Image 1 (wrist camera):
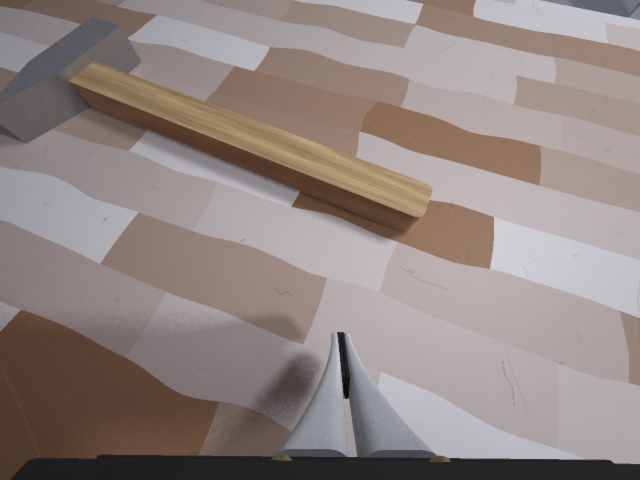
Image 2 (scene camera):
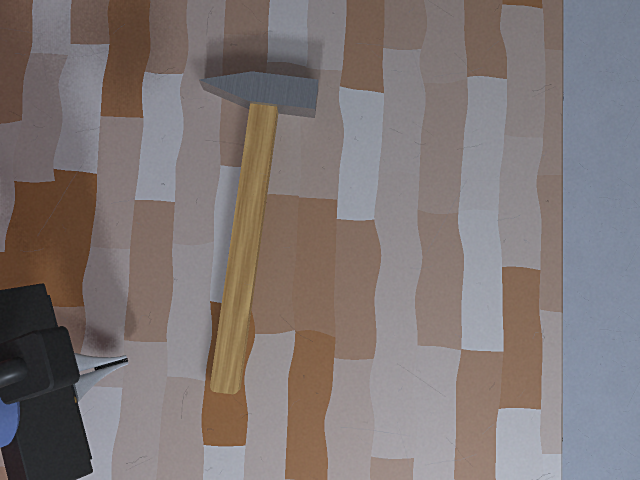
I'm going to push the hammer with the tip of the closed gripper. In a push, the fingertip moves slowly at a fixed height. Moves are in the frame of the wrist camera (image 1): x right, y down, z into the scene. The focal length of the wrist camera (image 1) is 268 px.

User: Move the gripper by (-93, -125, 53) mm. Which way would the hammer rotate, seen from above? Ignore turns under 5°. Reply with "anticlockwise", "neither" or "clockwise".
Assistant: anticlockwise

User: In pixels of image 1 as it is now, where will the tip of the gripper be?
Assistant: (183, 107)

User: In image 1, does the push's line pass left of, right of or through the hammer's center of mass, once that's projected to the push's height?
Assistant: Right of it
